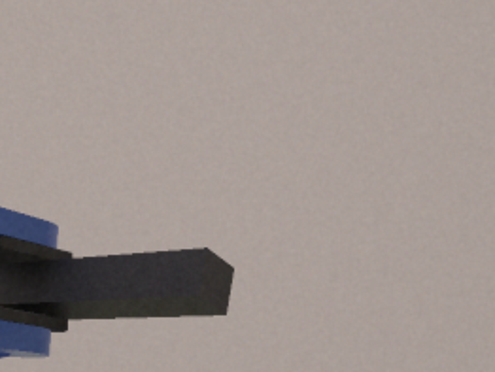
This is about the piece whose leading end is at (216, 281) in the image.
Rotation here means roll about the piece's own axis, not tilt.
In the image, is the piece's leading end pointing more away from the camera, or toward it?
Toward
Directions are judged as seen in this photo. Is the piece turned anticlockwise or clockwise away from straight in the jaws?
Clockwise
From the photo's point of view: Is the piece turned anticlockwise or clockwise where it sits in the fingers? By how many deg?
15 degrees clockwise
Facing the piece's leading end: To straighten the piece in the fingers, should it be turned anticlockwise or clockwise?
Anticlockwise
